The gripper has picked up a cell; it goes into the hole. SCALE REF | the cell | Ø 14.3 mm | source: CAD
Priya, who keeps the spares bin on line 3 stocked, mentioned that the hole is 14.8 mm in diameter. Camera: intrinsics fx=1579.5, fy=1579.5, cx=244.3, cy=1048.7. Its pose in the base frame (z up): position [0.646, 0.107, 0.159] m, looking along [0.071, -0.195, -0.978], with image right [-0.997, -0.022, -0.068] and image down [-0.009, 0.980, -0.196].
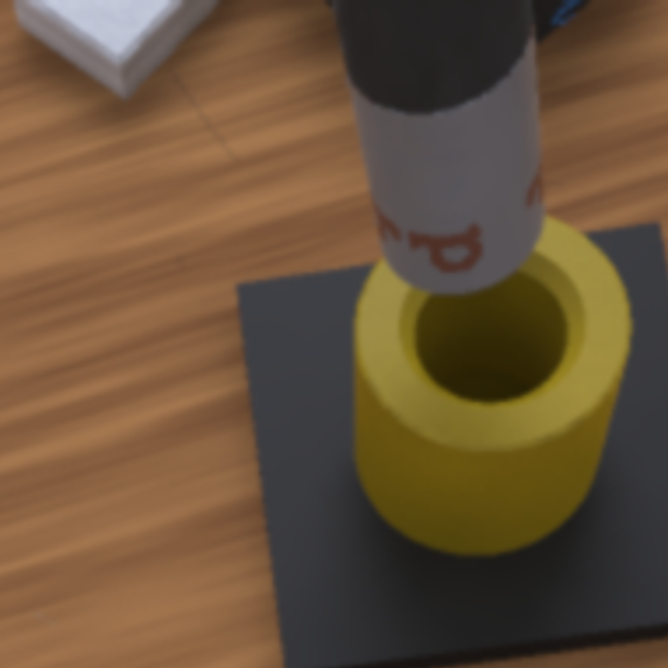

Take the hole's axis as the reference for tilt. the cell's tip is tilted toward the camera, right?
yes
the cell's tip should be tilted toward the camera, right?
no
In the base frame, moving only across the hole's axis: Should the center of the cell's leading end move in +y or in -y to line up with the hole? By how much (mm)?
0 mm
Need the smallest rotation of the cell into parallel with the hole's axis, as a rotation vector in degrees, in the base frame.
[-3, -9, 0]
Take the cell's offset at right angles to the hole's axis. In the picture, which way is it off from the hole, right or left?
left
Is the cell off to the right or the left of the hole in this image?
The left
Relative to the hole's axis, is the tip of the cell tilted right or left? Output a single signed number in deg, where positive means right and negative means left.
9.5
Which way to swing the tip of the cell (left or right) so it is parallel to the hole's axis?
Left
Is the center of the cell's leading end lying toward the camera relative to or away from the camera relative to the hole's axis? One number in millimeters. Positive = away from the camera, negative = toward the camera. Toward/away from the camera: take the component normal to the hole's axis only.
-1
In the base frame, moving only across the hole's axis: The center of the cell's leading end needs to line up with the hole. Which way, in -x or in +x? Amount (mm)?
-x, 4 mm
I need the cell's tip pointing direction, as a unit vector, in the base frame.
[-0.16, 0.05, -0.99]
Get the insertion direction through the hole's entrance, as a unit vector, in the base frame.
[0.00, 0.00, -1.00]
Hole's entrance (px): (492, 324)
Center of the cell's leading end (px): (461, 226)
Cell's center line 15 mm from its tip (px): (443, 85)
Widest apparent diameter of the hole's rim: 156 px
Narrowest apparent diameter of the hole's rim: 137 px
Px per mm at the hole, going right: 10.6
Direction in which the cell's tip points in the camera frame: [0.23, 0.24, 0.94]
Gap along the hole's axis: 14 mm
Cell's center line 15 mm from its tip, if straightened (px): (474, 90)
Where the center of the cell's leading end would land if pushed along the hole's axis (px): (452, 327)
